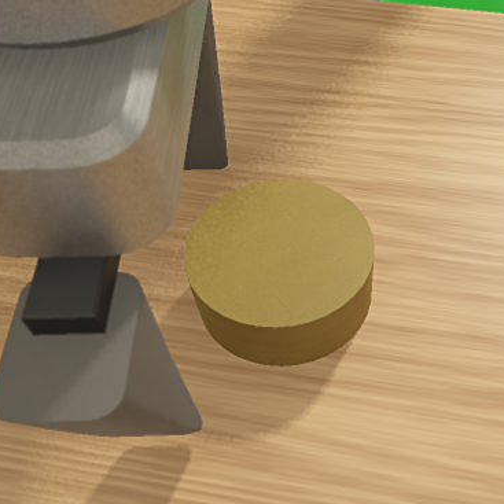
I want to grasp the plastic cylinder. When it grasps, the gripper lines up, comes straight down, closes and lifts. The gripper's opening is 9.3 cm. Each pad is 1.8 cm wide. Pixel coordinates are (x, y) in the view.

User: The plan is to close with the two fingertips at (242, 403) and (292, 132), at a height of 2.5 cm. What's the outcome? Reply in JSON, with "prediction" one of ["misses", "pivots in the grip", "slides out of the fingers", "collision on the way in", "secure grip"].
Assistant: {"prediction": "misses"}
